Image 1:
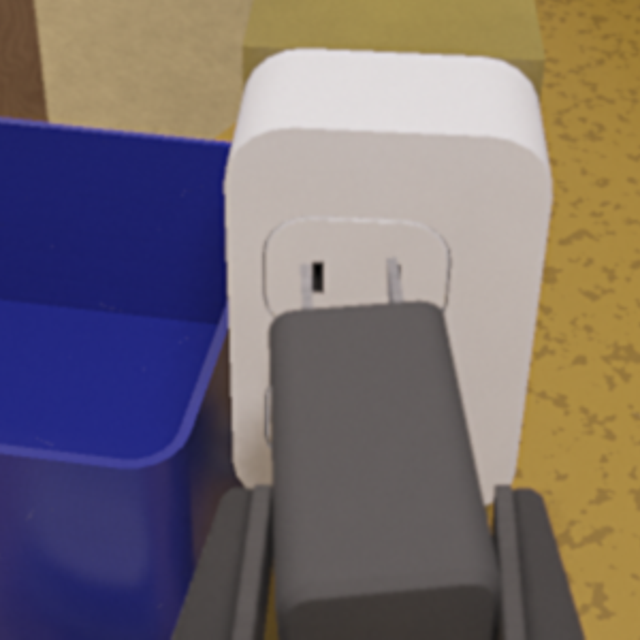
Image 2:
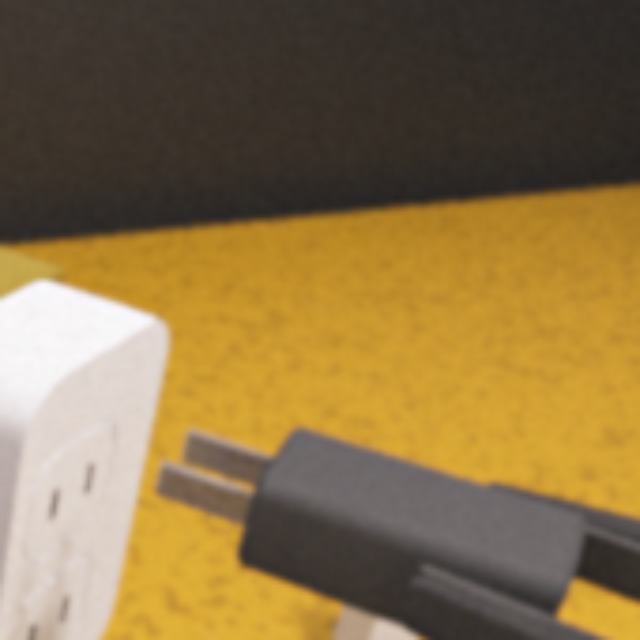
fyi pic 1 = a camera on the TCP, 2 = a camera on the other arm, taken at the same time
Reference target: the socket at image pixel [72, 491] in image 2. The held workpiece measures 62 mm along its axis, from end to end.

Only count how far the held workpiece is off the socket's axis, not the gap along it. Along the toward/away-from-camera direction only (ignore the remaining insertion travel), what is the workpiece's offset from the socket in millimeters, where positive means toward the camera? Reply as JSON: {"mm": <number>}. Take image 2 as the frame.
{"mm": 8.8}
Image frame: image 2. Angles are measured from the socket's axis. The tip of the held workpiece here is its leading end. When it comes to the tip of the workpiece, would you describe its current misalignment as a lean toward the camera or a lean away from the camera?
Toward
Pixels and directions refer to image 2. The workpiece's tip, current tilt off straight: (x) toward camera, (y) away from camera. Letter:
x
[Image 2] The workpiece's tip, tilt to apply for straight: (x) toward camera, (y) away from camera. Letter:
y
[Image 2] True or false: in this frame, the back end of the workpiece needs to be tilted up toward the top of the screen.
False
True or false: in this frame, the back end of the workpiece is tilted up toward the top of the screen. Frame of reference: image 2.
True
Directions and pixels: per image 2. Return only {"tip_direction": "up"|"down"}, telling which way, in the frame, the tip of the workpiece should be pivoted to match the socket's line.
{"tip_direction": "up"}
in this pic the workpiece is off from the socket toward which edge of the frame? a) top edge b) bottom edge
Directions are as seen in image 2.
a
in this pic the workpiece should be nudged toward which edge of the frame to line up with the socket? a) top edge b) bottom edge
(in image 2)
b
